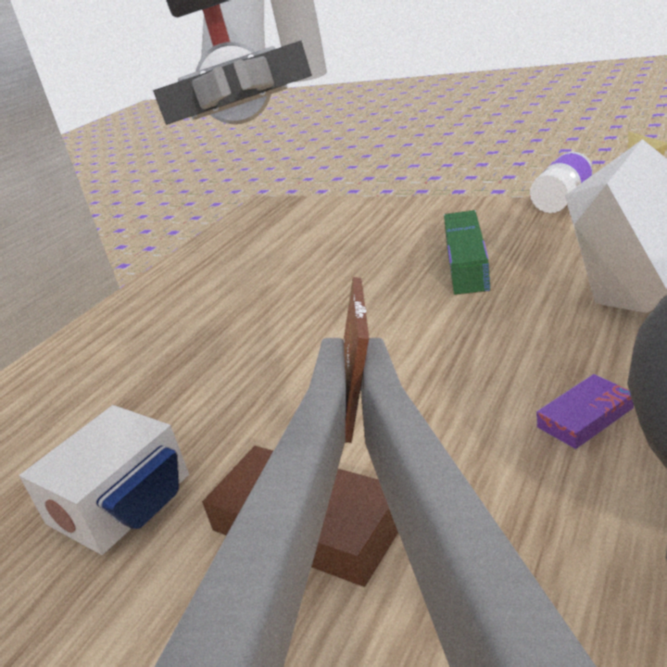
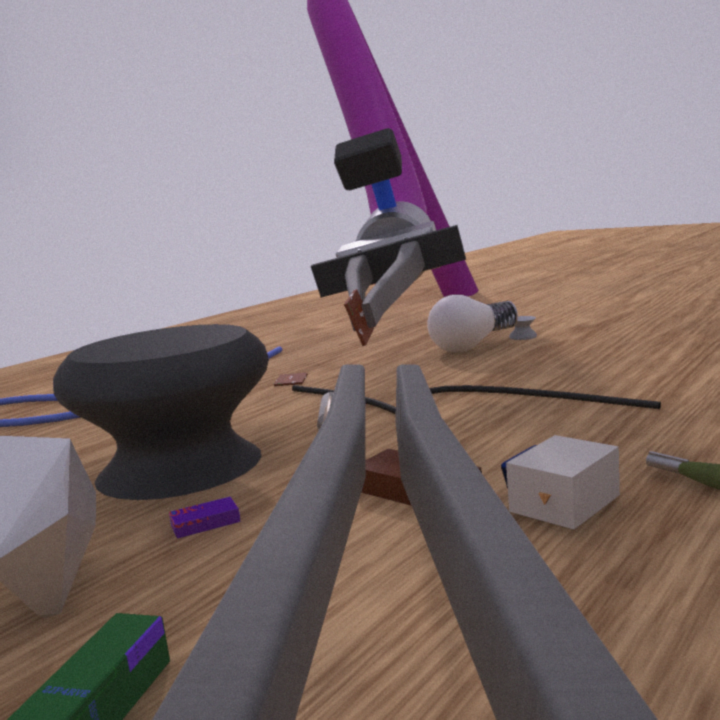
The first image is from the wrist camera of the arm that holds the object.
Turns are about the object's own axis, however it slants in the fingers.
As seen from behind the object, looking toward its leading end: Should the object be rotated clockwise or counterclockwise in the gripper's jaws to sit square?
counterclockwise
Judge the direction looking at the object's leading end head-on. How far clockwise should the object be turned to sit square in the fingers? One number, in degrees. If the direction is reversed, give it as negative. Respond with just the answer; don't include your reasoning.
7
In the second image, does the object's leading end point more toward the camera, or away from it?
toward
